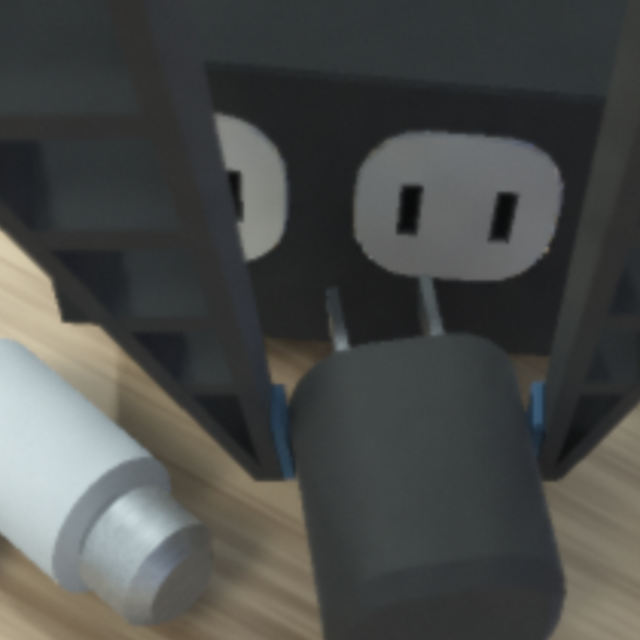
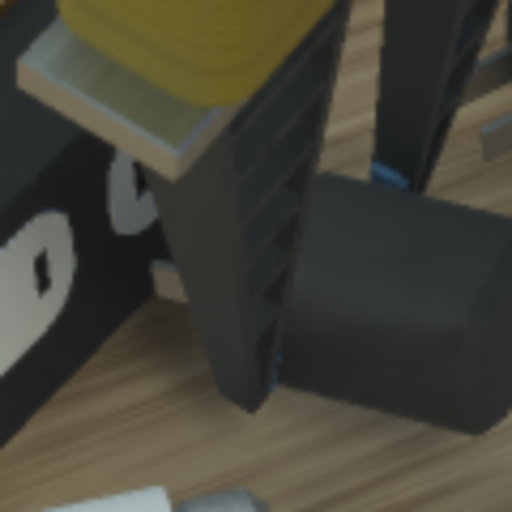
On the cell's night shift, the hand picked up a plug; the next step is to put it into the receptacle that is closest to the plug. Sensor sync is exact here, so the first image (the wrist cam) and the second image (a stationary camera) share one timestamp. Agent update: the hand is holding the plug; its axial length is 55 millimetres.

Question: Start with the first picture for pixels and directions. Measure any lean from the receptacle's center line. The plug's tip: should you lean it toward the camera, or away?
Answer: toward
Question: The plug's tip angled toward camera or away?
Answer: away
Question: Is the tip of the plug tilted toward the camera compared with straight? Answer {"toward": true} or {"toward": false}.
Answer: {"toward": false}
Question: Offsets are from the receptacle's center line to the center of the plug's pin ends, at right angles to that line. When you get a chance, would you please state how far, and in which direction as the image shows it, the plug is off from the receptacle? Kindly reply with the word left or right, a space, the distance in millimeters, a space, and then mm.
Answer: left 10.6 mm
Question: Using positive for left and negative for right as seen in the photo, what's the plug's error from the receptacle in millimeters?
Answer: +10.6 mm
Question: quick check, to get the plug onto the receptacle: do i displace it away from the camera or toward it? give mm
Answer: toward the camera, 6.0 mm
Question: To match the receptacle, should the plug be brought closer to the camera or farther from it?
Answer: Closer
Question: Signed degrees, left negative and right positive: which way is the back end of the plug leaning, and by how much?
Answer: +10°
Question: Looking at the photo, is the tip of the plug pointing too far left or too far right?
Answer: It's pointing too far left.
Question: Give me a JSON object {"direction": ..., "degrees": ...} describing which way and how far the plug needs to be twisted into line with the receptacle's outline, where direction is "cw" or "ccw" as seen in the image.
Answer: {"direction": "cw", "degrees": 5}
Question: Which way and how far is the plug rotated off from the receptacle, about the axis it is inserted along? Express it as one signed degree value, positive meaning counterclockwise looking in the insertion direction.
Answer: +5°
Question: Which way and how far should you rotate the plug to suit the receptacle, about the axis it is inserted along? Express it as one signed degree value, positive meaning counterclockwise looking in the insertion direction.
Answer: -5°
